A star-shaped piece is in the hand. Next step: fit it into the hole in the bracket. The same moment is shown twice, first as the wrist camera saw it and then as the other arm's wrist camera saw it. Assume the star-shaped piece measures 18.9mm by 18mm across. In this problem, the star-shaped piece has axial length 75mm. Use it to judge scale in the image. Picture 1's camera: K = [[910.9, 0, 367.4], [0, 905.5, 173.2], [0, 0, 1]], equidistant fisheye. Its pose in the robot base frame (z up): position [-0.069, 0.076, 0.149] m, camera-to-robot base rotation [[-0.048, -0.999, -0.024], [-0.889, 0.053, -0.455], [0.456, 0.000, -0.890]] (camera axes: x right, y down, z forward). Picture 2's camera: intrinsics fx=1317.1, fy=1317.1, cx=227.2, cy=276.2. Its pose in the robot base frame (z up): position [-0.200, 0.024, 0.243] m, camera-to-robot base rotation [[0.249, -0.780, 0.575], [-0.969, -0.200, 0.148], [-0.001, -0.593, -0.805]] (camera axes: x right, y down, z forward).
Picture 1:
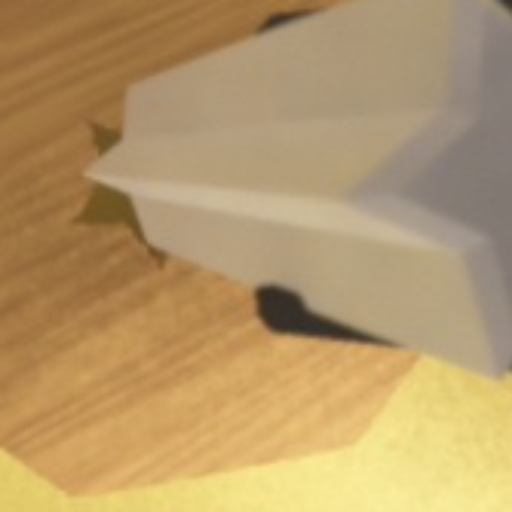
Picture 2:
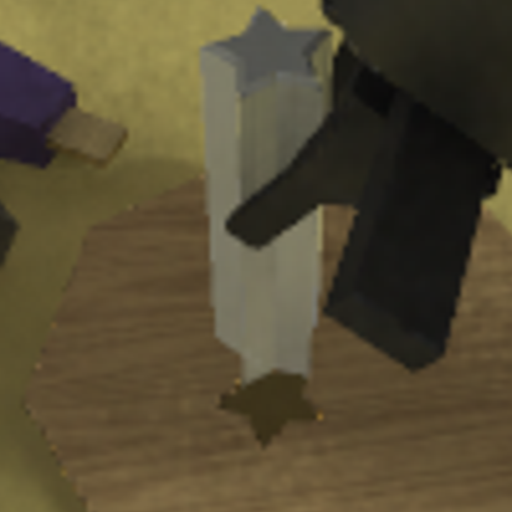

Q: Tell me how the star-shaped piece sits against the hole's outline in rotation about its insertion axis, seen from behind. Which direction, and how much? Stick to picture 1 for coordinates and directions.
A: Clockwise, 19 degrees
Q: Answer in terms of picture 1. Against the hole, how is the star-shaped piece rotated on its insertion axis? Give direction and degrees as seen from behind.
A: Clockwise 19°
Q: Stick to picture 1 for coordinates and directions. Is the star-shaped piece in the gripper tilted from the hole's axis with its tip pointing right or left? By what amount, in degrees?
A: Right, 1°
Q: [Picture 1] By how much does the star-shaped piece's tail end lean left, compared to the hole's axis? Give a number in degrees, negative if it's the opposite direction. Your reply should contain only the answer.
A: 1
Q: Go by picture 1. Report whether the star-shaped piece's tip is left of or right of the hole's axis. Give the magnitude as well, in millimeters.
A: Left, 1.5 mm
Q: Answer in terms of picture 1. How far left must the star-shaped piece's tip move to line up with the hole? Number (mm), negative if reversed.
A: -1.5
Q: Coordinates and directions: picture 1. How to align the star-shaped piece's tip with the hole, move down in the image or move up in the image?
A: Down
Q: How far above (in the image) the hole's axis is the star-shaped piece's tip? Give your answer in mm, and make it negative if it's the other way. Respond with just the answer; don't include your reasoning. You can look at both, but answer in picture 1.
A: 2.7
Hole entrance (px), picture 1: (148, 183)
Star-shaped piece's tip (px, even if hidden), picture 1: (159, 161)
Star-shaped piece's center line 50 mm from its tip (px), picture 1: (324, 164)
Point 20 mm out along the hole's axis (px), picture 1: (189, 185)
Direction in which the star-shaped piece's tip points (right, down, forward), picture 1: [-0.44, -0.02, 0.90]
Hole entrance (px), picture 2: (271, 395)
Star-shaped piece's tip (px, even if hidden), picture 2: (269, 346)
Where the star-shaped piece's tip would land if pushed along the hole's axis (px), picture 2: (267, 381)
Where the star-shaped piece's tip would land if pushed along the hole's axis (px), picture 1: (138, 163)
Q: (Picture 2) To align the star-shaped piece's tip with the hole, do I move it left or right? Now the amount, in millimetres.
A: Right, 0.8 mm
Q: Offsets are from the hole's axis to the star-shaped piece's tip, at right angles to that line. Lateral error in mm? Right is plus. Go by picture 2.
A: -0.8 mm
